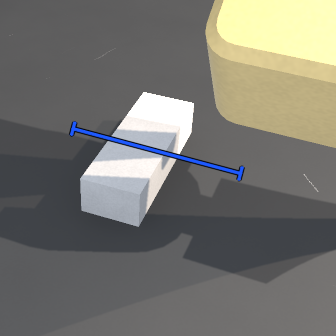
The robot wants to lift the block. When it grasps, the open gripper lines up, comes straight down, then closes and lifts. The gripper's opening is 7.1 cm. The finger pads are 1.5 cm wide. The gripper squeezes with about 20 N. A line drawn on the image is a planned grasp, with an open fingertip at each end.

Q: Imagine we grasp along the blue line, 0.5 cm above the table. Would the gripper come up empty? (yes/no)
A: no
